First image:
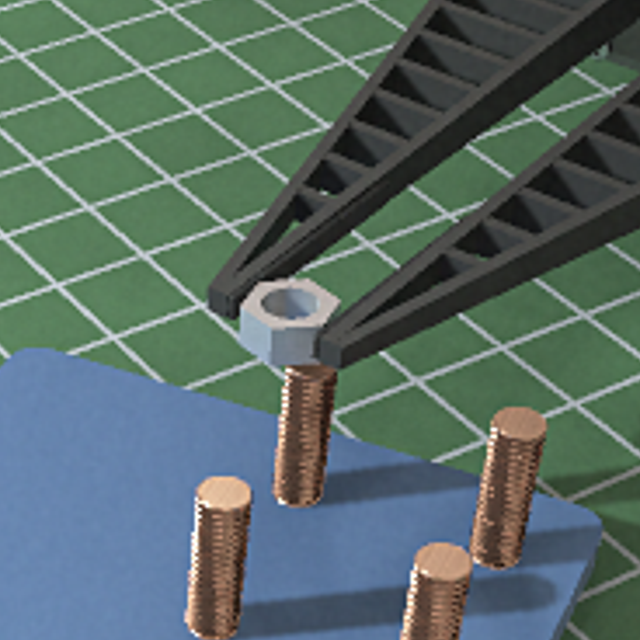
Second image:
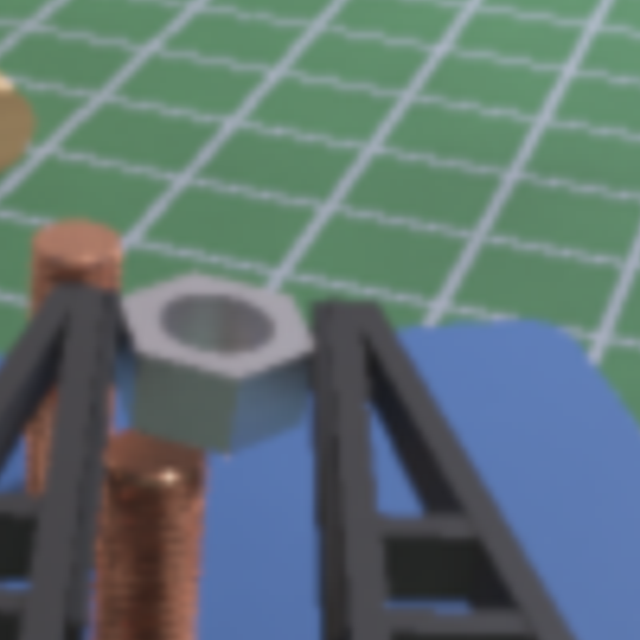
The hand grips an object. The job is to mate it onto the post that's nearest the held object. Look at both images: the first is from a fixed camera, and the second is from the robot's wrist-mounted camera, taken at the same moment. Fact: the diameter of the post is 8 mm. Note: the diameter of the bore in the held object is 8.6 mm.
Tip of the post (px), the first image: (312, 362)
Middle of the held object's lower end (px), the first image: (288, 342)
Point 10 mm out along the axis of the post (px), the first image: (319, 307)
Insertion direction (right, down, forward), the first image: [0.02, 0.72, 0.69]
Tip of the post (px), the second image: (155, 450)
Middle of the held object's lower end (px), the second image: (205, 402)
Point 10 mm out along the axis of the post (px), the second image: (162, 331)
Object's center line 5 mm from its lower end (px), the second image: (214, 344)
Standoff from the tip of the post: 3.1 mm
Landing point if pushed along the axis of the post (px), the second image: (203, 438)
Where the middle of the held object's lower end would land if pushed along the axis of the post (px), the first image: (286, 359)

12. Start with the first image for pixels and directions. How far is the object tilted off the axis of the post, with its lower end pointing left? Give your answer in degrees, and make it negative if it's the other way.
-2.4

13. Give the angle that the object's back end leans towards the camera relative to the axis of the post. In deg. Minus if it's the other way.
-2.5

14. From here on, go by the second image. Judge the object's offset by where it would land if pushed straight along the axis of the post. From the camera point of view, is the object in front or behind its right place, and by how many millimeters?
Behind, 2.0 mm
